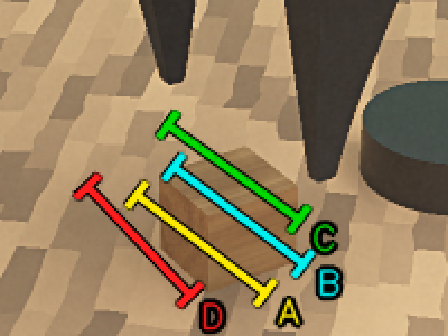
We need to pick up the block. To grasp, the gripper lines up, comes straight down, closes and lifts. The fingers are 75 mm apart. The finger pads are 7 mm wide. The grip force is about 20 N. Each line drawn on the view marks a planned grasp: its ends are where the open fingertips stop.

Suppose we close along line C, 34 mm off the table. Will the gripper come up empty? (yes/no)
yes
